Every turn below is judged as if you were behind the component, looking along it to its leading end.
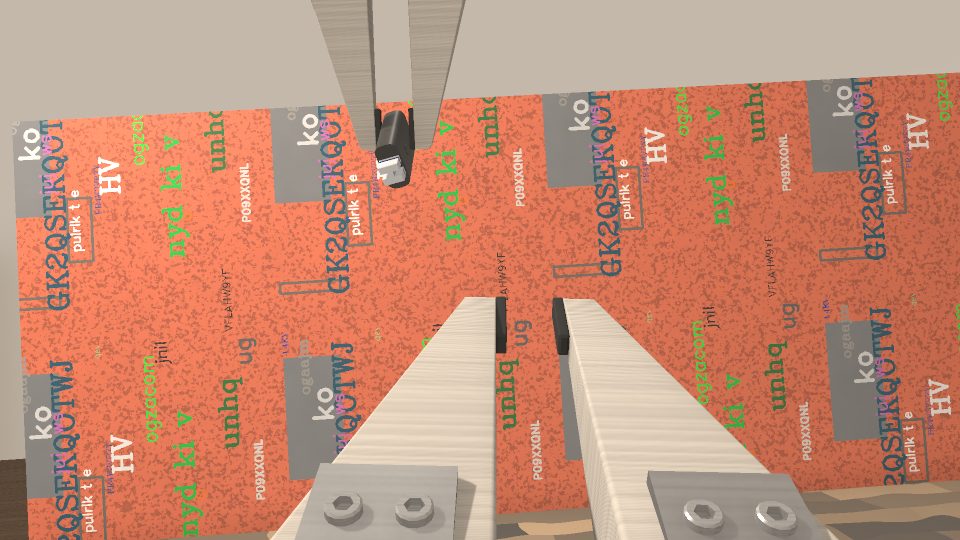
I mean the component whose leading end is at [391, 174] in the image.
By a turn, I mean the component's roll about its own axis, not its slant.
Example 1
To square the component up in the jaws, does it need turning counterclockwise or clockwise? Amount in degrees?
16° counterclockwise
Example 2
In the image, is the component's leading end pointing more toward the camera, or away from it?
Toward
